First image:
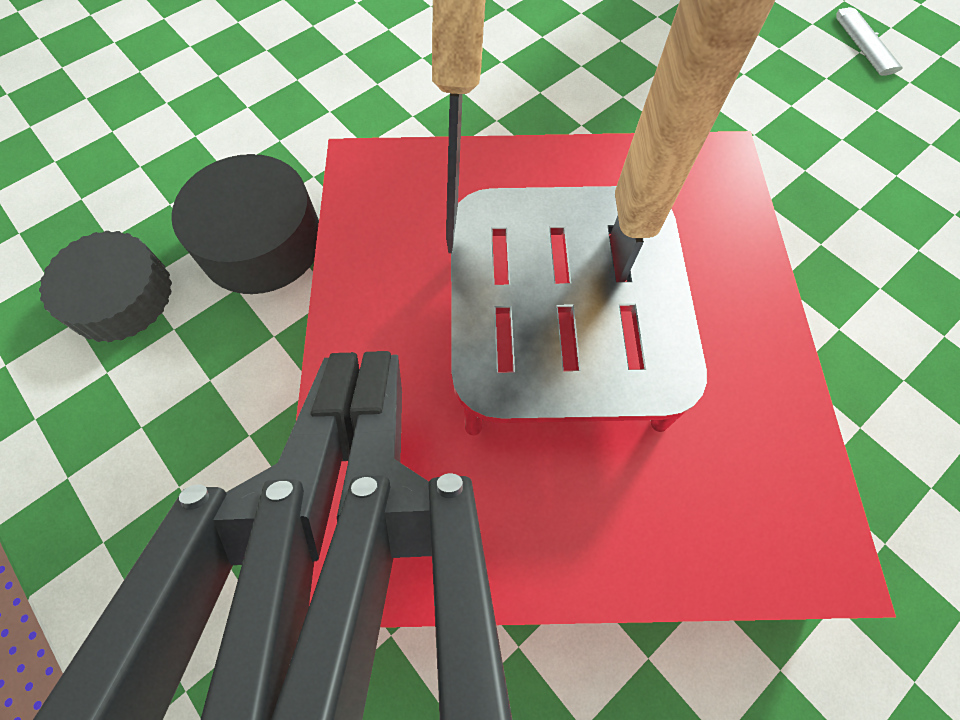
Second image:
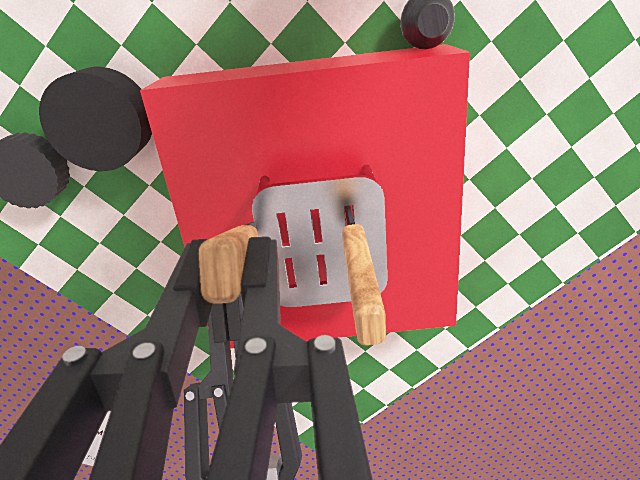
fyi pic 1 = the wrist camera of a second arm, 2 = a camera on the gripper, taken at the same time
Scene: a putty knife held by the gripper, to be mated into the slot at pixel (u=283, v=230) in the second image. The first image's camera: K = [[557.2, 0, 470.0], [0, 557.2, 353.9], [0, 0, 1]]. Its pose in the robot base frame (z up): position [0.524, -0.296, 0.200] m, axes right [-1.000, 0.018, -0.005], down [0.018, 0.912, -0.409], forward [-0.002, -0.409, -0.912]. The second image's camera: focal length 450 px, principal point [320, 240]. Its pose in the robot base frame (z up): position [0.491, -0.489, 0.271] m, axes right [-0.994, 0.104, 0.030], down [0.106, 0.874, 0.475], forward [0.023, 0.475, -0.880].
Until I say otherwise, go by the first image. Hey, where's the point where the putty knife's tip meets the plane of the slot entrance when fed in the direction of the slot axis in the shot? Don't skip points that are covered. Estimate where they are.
[451, 256]

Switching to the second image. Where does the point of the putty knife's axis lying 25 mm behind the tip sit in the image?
[250, 242]

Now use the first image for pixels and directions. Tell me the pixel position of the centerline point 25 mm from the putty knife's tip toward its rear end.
[454, 158]

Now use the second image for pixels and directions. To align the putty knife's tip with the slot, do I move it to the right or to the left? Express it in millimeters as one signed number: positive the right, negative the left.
13.3

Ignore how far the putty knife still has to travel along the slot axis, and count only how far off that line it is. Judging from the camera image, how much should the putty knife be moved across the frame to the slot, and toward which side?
13.3 mm toward the right

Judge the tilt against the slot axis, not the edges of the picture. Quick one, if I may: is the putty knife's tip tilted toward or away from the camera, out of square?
Away

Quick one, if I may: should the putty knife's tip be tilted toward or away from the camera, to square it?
Toward

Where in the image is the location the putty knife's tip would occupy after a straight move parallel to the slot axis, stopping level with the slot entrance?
[256, 233]

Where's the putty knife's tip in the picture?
[255, 237]

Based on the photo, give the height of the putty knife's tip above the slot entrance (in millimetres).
4.8

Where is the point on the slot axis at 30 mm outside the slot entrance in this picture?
[280, 260]

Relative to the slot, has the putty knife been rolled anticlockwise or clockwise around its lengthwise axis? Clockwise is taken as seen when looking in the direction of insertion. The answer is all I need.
clockwise

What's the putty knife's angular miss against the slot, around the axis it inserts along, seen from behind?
5 degrees clockwise

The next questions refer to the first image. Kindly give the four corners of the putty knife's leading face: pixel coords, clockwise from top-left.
[450, 239], [453, 239], [451, 253], [448, 253]

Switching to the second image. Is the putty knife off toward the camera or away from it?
away

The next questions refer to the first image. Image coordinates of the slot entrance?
[500, 255]

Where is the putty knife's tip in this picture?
[451, 246]

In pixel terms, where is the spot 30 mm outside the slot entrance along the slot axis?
[505, 182]

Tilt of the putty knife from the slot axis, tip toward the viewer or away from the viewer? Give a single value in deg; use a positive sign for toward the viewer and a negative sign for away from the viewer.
23

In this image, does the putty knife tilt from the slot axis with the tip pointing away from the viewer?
no
